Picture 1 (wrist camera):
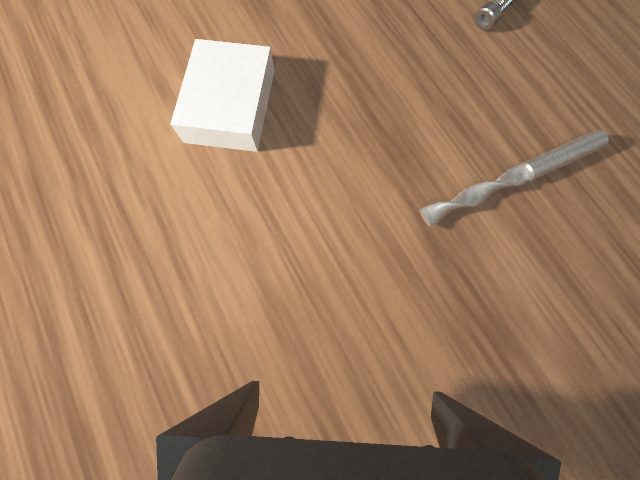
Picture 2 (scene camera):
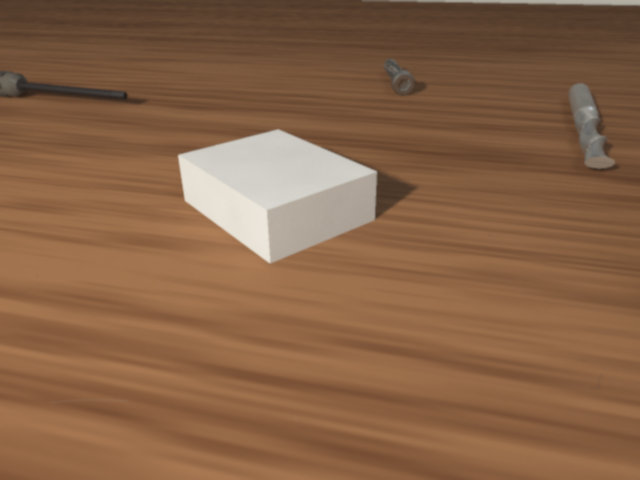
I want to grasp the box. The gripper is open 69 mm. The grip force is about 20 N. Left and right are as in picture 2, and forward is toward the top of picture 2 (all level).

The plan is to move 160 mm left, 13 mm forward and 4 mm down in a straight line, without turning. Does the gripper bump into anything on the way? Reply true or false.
false
